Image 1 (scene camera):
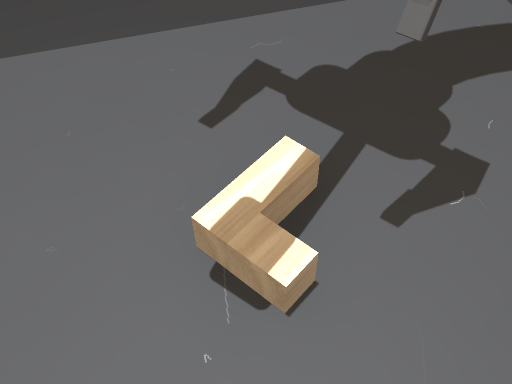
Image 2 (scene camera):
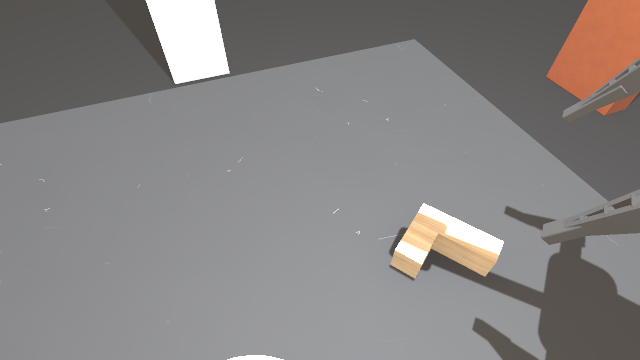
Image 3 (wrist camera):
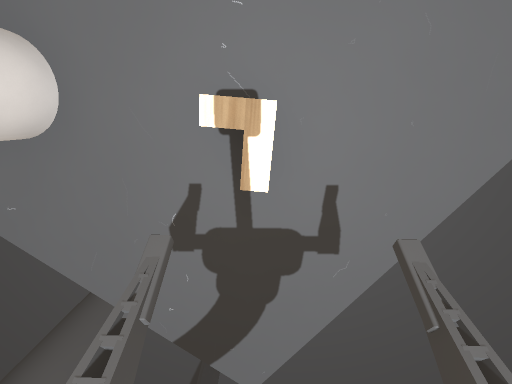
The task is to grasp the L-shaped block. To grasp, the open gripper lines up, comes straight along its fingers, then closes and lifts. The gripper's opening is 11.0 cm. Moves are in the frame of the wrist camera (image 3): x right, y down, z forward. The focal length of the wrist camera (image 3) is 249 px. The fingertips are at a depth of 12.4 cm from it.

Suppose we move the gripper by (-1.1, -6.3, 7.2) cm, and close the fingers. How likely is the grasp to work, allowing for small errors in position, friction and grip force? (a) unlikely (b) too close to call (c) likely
b

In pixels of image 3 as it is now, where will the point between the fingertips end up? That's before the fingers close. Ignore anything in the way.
(258, 143)

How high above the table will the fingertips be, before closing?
2.4 cm

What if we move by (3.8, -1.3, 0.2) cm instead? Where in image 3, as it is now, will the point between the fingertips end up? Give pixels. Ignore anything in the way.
(357, 214)

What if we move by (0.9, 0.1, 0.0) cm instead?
(301, 242)
